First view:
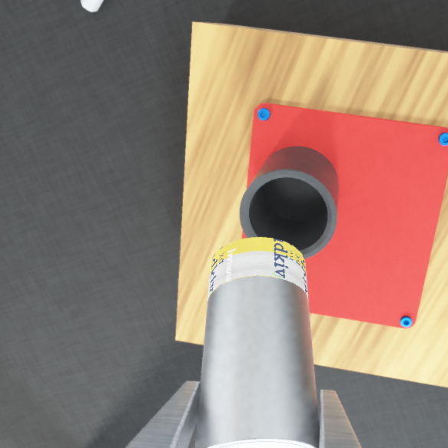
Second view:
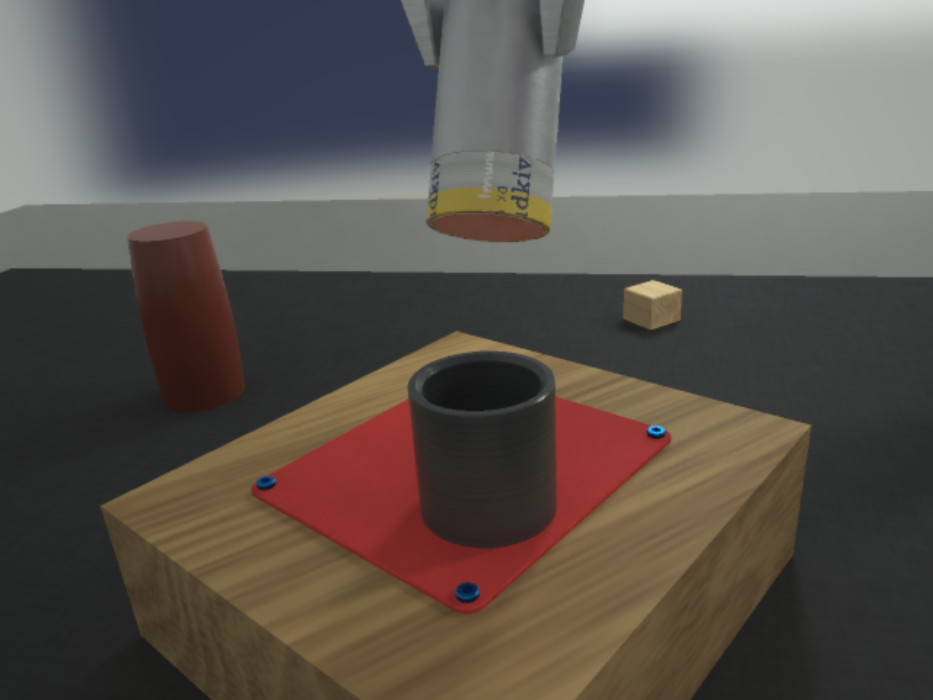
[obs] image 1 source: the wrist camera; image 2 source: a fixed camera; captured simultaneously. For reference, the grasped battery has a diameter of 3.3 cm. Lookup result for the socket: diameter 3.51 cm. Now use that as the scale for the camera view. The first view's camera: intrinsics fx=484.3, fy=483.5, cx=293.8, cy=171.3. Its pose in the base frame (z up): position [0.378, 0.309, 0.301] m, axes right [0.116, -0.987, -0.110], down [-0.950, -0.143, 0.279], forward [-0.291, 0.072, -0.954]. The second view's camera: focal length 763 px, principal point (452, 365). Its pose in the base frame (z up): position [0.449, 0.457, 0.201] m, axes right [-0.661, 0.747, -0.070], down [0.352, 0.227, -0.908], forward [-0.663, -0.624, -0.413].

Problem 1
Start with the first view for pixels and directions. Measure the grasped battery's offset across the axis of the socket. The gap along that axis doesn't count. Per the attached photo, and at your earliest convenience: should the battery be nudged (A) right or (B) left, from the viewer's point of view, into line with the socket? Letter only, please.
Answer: A
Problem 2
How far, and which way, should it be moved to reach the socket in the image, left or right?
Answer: 4 mm right
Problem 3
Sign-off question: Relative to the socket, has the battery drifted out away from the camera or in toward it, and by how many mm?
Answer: Out away from the camera, 2 mm
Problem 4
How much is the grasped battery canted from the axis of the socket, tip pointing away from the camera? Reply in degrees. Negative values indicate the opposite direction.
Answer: -24
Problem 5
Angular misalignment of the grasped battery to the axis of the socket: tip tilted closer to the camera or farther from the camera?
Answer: closer
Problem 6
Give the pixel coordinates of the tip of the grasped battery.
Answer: (258, 265)
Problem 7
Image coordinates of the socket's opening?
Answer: (287, 216)
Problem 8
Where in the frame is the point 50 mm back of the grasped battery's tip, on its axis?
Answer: (258, 416)
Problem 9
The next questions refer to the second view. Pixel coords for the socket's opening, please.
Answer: (480, 379)
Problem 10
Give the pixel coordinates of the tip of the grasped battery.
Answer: (487, 228)
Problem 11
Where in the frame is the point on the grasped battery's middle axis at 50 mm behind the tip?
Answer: (502, 45)
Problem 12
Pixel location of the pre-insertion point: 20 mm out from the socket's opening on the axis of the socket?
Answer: (477, 316)
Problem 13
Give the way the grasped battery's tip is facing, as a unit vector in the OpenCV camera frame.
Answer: [-0.08, 1.00, -0.06]
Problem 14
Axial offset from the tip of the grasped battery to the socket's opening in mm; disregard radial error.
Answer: 45 mm
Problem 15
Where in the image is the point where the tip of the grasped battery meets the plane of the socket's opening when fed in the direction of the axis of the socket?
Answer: (495, 382)
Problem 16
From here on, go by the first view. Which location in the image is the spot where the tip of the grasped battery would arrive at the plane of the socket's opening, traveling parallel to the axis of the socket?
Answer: (277, 217)
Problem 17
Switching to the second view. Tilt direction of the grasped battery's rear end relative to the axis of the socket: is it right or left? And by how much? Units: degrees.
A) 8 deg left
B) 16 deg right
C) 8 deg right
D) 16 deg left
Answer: C
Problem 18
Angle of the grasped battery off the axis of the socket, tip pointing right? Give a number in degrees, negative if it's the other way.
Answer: -8
